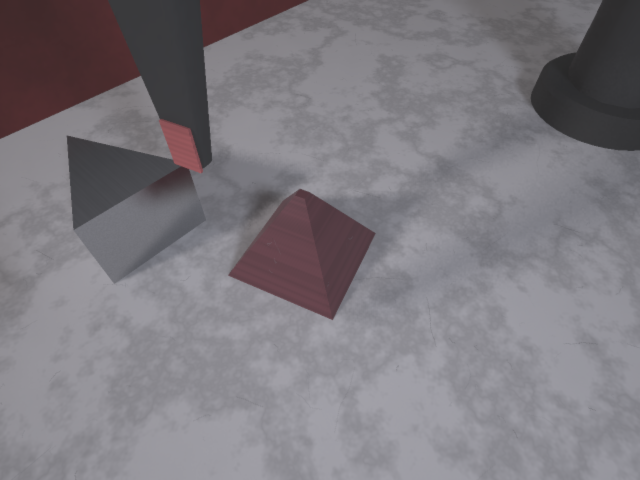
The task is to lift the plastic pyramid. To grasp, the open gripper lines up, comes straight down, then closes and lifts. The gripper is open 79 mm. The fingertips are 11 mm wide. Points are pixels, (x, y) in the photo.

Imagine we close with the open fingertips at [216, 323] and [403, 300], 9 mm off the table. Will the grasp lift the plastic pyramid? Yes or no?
No
